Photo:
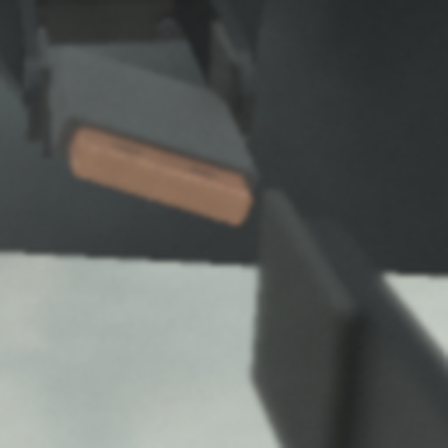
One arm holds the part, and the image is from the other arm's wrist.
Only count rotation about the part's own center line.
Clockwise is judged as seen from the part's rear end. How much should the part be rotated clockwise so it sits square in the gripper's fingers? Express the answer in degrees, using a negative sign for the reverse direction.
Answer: 20.0
